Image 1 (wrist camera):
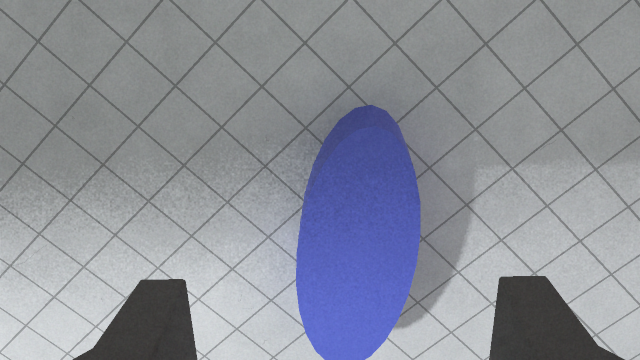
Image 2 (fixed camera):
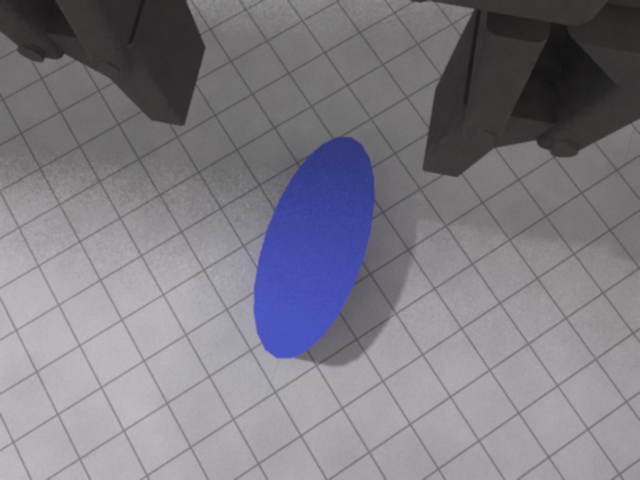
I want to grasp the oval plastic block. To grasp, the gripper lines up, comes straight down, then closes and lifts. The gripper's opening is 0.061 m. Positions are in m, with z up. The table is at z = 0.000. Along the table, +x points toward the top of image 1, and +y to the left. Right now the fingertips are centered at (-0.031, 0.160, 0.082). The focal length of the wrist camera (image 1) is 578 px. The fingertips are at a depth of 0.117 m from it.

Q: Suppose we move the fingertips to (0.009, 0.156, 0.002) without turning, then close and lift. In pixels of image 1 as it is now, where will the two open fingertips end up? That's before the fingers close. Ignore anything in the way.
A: (255, 50) and (459, 45)

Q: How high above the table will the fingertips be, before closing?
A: 0.002 m

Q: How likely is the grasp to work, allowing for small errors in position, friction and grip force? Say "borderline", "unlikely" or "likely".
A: unlikely
